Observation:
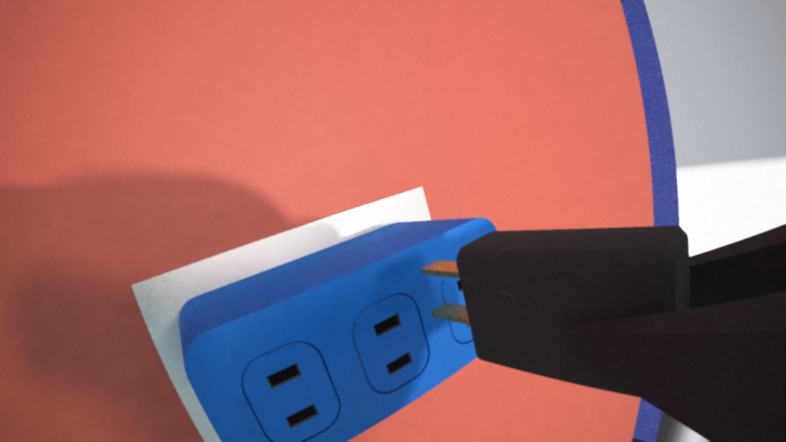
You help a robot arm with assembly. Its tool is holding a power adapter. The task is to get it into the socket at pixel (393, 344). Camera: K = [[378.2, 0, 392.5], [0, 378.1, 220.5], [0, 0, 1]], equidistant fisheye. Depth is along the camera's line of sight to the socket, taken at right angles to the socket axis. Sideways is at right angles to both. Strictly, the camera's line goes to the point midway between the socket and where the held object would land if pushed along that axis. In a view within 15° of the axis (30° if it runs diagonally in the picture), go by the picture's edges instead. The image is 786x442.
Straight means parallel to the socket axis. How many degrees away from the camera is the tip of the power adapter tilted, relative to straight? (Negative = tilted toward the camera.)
-3°
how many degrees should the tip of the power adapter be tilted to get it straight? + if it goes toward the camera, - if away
-3°
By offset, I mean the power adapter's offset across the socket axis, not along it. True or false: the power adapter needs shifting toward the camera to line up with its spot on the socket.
True
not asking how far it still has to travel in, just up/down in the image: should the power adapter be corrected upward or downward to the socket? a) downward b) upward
a
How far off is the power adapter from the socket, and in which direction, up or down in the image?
18.1 mm up
